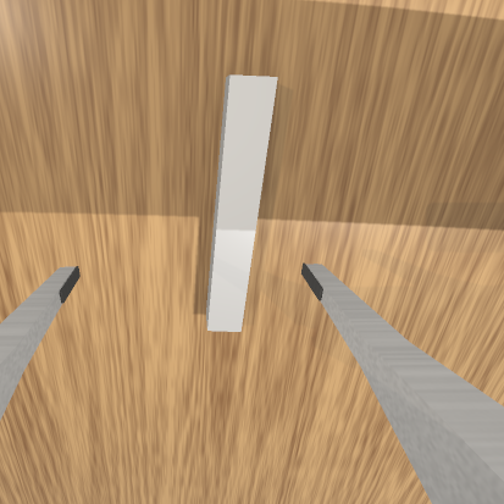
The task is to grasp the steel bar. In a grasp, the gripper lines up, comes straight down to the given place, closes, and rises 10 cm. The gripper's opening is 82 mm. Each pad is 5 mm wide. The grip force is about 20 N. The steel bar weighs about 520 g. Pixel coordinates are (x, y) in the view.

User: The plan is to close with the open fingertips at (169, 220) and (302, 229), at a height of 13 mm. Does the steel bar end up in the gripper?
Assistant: Yes
